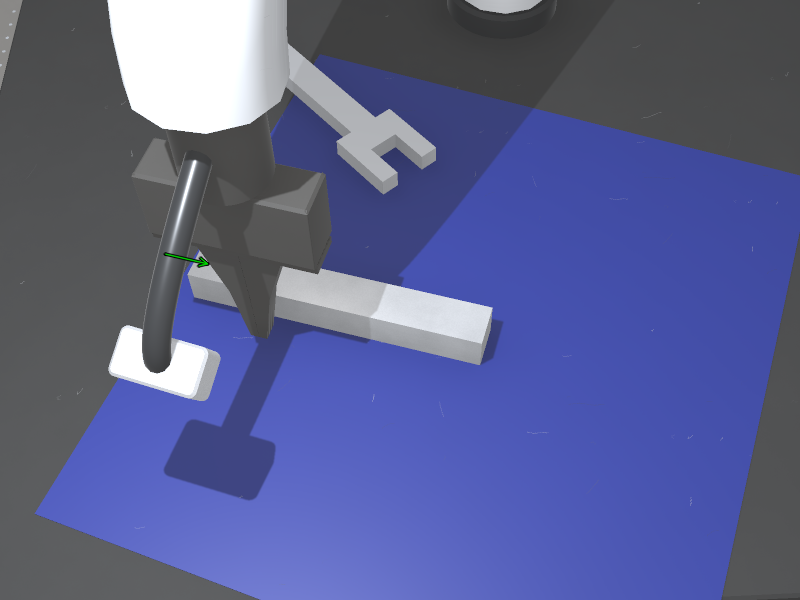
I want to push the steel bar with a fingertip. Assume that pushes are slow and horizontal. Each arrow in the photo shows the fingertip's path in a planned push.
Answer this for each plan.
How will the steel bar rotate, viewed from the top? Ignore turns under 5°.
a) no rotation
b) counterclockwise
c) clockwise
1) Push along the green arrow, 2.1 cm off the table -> a
